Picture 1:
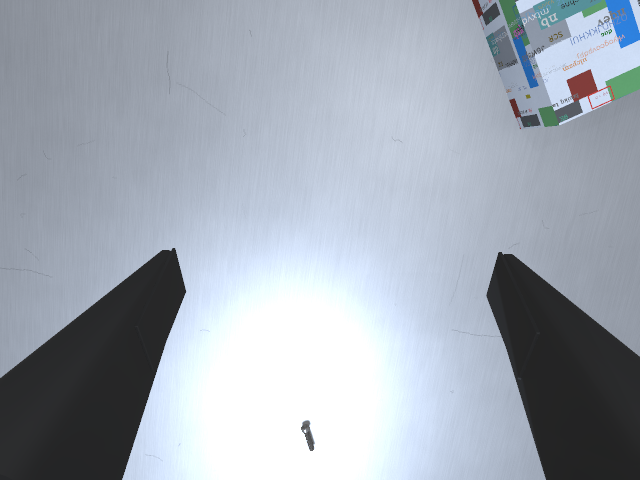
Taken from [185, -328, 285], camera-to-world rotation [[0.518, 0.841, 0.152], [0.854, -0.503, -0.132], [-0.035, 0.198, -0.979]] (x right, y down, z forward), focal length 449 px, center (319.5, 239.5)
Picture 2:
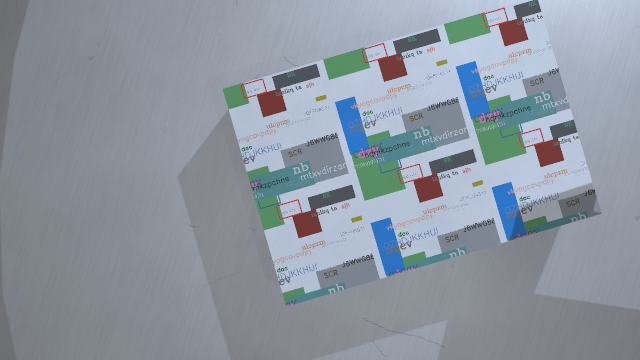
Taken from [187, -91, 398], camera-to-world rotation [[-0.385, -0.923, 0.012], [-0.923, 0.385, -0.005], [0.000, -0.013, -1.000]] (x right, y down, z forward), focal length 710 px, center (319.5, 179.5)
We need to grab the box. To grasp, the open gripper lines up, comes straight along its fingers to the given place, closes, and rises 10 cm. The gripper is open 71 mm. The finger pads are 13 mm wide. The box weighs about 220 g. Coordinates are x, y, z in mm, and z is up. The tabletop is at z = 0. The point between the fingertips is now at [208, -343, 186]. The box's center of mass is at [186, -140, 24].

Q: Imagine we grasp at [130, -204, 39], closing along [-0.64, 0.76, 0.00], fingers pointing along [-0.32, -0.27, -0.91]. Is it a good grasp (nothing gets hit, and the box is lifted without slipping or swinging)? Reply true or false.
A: false
